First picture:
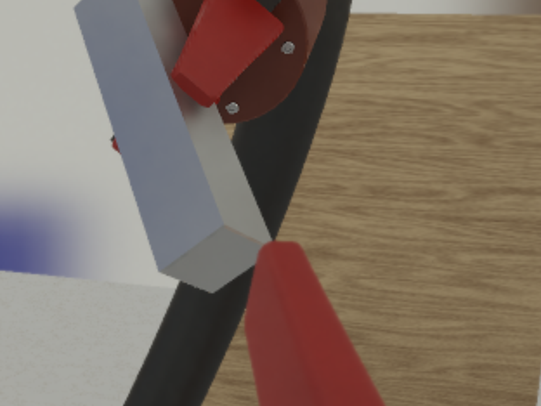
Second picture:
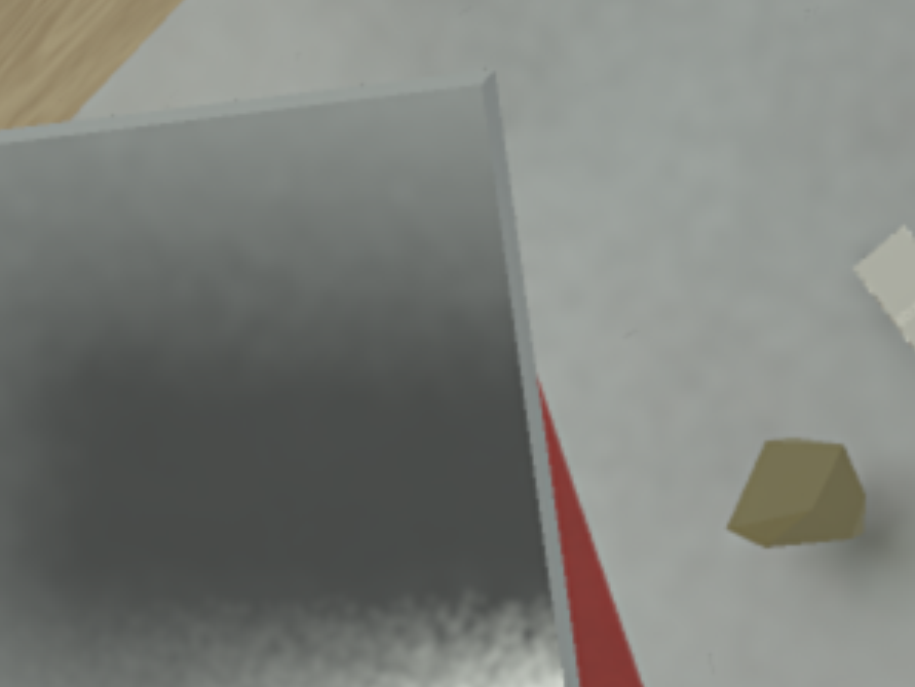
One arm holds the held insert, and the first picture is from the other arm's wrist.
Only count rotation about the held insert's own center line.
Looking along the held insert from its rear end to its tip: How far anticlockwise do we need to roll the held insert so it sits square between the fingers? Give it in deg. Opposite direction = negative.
-9.8
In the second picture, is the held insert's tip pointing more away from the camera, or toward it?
Away
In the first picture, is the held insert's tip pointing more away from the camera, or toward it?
Toward
